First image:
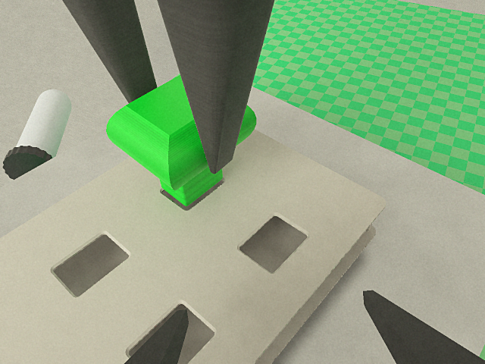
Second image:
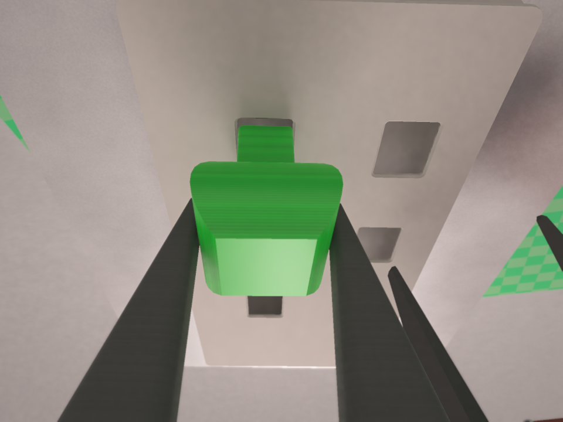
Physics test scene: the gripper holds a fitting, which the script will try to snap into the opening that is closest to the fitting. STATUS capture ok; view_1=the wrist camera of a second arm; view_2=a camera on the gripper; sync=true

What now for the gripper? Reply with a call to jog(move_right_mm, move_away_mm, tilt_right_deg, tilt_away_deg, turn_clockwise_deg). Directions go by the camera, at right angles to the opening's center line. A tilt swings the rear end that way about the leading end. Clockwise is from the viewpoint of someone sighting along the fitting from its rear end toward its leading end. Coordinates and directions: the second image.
jog(0.0, 0.0, -1, -2, -1)
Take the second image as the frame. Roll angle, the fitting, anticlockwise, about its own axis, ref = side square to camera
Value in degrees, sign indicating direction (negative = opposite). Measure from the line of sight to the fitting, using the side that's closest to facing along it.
-1
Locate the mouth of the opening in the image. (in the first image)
(193, 185)
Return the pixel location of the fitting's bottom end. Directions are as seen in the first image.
(192, 183)
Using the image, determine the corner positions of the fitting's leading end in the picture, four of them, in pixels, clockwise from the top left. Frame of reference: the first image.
(162, 188), (198, 162), (222, 178), (186, 206)
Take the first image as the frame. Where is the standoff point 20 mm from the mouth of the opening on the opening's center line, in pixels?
(187, 153)
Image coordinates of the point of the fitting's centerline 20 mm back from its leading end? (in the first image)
(187, 152)
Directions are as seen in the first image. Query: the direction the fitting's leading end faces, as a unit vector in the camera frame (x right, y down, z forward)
[0.02, 0.67, 0.74]
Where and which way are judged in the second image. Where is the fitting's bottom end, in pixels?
(265, 151)
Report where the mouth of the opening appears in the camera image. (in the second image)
(265, 148)
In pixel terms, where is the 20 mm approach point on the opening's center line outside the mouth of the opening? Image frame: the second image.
(263, 191)
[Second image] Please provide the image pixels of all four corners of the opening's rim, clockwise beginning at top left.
(236, 119), (293, 120), (290, 174), (240, 173)
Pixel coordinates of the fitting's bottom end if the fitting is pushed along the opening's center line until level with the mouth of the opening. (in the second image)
(265, 148)
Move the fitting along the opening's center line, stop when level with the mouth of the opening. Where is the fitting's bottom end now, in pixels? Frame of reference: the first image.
(193, 185)
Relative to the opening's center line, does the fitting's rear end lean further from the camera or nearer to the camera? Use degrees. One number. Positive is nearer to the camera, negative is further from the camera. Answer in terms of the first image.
2
